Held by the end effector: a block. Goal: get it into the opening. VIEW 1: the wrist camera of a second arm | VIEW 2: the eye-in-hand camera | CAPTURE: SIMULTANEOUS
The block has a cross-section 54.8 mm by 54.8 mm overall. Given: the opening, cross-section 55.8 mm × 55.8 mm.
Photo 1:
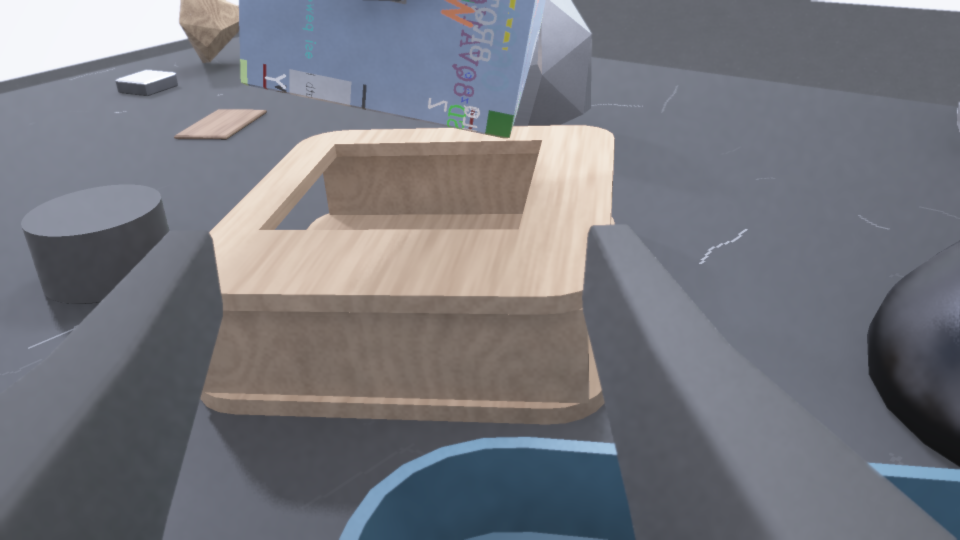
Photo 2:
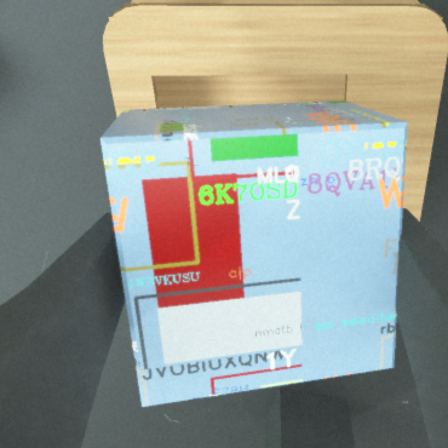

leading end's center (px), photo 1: (405, 58)
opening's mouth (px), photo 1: (413, 180)
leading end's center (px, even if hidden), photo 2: (244, 208)
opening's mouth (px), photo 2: (254, 163)
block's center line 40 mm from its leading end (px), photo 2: (268, 268)
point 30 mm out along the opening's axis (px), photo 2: (252, 213)
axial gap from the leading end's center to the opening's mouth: 28 mm
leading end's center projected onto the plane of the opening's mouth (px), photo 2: (248, 161)
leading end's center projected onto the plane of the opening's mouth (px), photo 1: (418, 177)

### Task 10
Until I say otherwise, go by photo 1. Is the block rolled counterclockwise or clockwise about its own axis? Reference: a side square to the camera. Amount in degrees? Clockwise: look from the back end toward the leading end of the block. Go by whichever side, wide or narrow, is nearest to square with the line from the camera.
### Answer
clockwise, 11°

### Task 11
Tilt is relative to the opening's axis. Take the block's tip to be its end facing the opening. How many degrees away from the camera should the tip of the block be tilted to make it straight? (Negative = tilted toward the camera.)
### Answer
-13°

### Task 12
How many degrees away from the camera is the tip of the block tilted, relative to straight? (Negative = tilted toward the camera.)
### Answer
13°

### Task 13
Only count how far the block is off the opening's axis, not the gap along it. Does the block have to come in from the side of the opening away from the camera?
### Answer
Yes

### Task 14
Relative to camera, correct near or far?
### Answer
Near

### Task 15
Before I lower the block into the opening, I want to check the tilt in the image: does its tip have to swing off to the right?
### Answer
Yes

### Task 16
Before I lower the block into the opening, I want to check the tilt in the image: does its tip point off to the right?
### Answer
No
